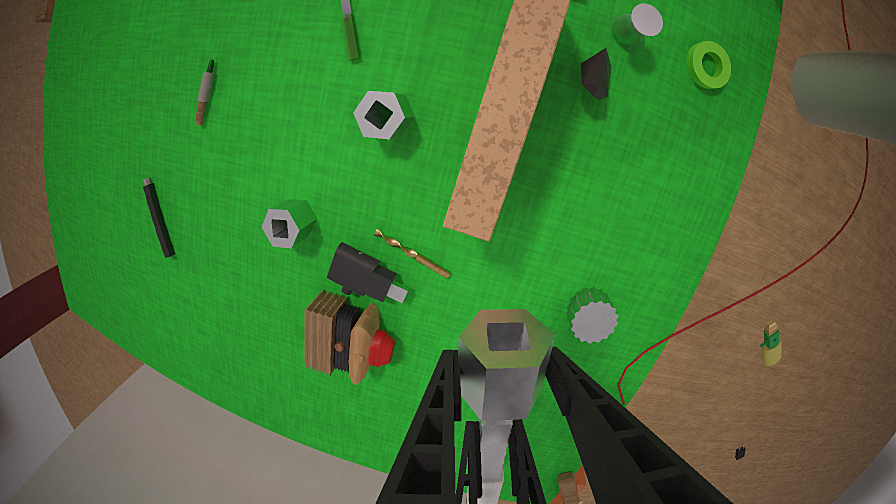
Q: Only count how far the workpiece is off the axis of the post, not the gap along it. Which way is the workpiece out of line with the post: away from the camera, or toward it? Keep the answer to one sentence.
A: It is out of line toward the camera.

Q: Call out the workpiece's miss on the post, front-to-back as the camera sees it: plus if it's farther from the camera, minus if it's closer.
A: -3.6 mm
